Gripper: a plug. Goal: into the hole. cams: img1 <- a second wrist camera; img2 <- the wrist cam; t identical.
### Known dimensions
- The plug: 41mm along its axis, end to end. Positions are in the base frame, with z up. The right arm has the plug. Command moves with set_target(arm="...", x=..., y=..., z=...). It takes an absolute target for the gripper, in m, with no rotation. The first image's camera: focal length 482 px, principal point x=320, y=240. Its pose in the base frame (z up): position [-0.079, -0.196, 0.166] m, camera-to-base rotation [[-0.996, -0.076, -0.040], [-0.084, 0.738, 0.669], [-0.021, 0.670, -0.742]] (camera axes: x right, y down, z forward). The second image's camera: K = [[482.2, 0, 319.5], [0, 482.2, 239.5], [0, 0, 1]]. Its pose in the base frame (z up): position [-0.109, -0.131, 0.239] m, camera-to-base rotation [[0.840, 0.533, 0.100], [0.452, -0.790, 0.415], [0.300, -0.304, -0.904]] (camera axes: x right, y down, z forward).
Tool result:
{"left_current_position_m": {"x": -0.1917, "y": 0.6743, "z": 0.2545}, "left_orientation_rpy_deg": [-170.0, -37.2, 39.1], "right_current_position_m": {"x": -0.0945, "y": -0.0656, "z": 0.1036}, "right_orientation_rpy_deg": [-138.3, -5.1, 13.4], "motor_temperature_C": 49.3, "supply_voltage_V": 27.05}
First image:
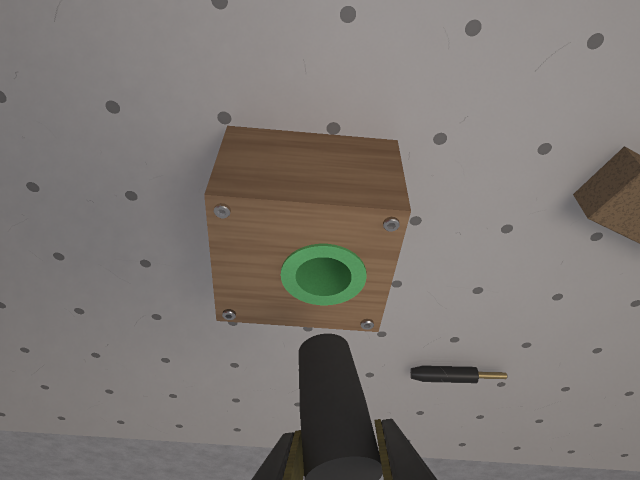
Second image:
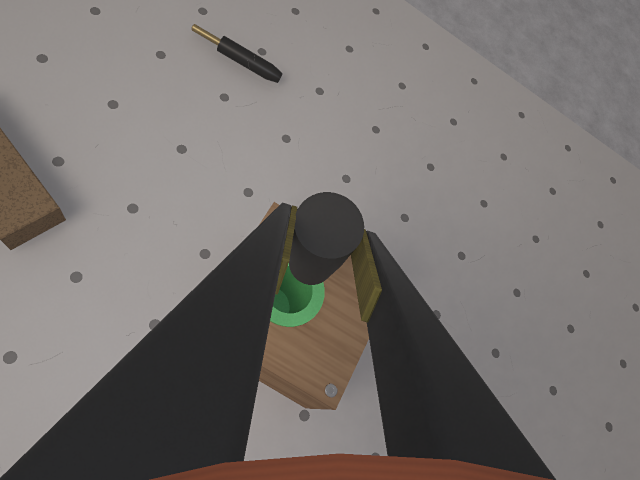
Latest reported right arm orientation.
[-138.3, -5.1, 13.4]
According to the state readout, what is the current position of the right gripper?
{"x": -0.0945, "y": -0.0656, "z": 0.1036}
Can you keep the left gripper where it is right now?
set_target(arm="left", x=-0.1917, y=0.6743, z=0.2545)
